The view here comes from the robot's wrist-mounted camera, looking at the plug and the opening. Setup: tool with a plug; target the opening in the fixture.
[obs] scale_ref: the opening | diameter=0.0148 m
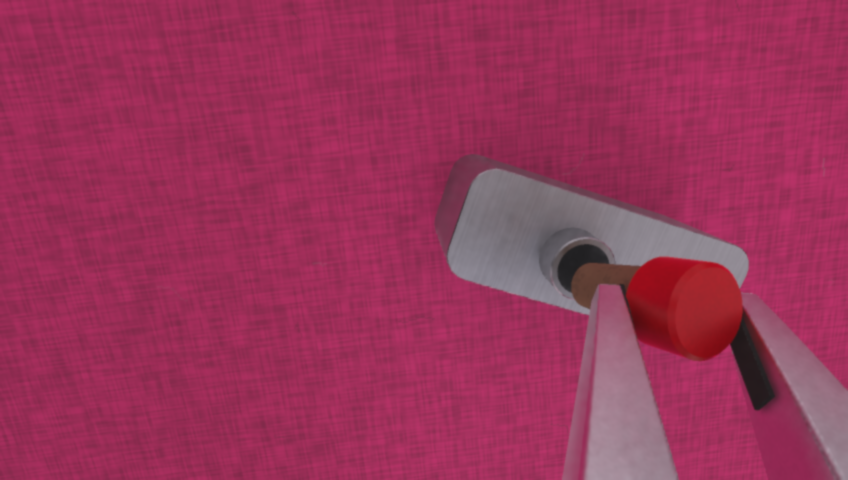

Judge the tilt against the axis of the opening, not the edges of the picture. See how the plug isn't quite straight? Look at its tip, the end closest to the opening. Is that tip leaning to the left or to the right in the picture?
Left
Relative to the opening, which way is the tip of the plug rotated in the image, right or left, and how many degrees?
Left, 17 degrees
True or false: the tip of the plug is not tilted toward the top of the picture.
True
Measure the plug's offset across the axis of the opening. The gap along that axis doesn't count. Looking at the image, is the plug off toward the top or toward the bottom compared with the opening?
It's off toward the bottom of the image.
